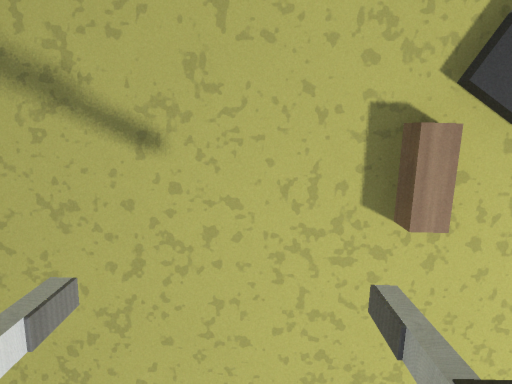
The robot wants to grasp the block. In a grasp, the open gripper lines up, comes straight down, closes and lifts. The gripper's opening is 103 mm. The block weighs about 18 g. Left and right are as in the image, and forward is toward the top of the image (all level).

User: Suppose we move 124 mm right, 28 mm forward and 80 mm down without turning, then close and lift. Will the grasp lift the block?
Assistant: Yes

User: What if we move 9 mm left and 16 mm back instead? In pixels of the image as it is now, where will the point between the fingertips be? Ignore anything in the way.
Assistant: (199, 334)

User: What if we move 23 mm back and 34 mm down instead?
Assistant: (231, 305)

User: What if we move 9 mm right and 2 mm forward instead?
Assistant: (248, 288)

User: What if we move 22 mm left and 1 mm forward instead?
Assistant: (160, 290)

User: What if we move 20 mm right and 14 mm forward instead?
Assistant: (281, 257)

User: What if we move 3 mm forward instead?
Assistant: (223, 287)

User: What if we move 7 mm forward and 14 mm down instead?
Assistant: (227, 259)

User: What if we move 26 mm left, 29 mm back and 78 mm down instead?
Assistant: (193, 275)
